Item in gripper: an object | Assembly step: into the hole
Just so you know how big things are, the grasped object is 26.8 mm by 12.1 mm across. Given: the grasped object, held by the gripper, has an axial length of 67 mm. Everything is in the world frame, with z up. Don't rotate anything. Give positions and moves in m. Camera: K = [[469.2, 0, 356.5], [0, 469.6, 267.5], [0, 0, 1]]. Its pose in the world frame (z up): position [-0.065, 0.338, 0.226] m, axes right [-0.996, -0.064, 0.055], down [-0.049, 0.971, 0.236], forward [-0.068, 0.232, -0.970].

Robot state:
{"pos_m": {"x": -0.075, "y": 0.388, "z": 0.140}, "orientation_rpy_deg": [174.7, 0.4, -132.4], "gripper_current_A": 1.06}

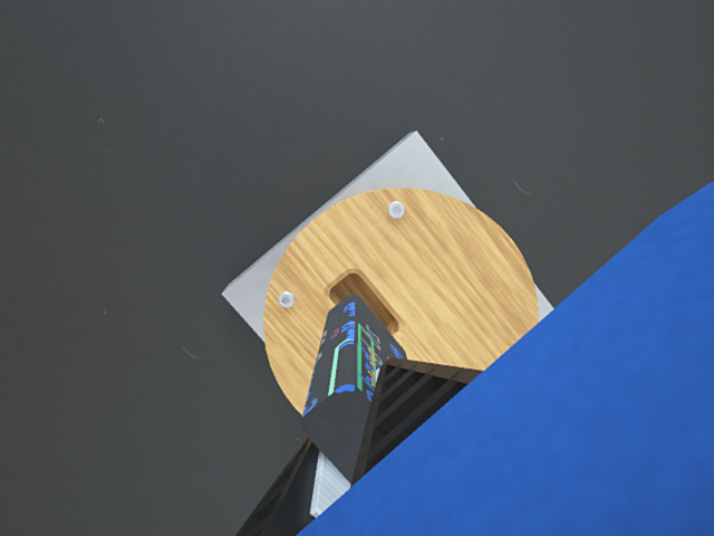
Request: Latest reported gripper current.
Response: 1.06 A
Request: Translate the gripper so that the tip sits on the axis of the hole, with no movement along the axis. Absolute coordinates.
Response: {"x": -0.075, "y": 0.388, "z": 0.140}
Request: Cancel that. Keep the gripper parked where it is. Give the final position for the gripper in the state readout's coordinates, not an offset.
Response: {"x": -0.075, "y": 0.388, "z": 0.140}
